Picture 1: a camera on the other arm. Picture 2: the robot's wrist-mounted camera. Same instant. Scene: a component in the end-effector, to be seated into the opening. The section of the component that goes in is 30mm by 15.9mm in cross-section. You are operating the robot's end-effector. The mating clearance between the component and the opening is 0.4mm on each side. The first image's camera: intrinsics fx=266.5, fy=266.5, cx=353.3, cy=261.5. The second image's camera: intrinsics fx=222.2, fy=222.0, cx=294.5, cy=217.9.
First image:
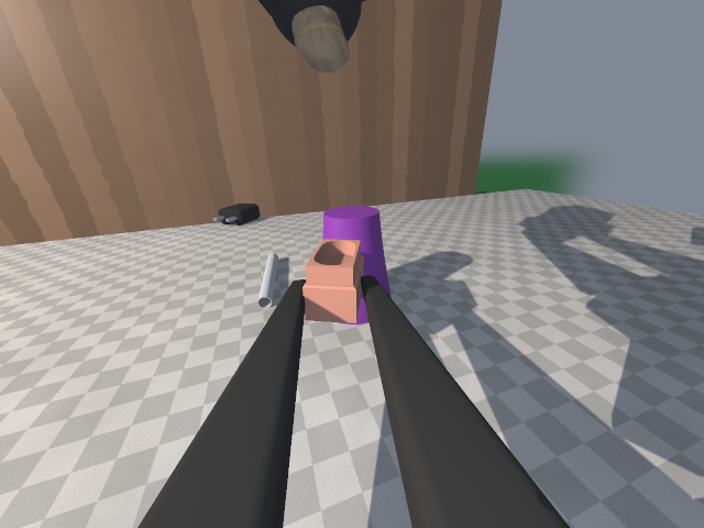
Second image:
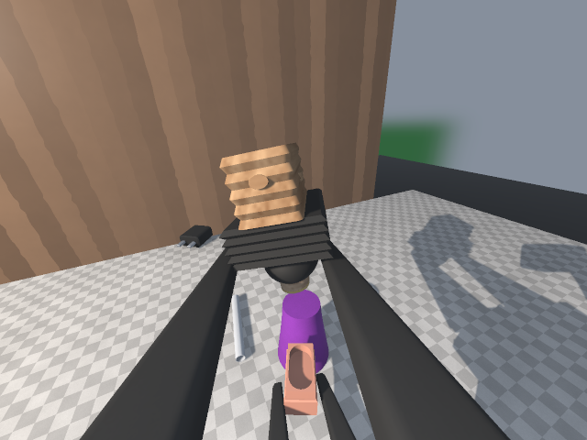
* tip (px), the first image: (327, 66)
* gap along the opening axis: 71 mm
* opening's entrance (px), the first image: (336, 251)
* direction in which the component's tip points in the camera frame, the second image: [0.20, 0.93, 0.31]
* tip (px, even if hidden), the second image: (297, 283)
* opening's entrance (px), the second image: (300, 365)
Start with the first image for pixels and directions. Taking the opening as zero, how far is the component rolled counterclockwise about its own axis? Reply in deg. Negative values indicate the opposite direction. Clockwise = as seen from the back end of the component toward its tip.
-3
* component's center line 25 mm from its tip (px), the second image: (288, 245)
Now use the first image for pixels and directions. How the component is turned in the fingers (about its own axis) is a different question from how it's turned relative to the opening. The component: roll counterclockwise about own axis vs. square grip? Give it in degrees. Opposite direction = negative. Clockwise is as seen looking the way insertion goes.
-9
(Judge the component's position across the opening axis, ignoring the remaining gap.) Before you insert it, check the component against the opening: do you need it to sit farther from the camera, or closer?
Closer
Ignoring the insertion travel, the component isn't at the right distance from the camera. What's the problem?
It's too far from the camera.
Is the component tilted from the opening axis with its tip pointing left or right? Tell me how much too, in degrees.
right, 10 deg
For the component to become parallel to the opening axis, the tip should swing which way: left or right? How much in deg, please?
left, 10 deg
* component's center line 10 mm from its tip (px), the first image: (321, 34)
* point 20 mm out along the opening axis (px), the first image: (334, 207)
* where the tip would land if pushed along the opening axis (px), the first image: (334, 247)
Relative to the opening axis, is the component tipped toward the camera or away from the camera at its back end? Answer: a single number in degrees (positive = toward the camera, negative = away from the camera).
-8
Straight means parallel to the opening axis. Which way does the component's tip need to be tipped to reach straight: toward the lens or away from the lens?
Away from the lens, by 8°.
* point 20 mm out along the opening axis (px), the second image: (300, 346)
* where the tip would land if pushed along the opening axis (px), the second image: (298, 358)
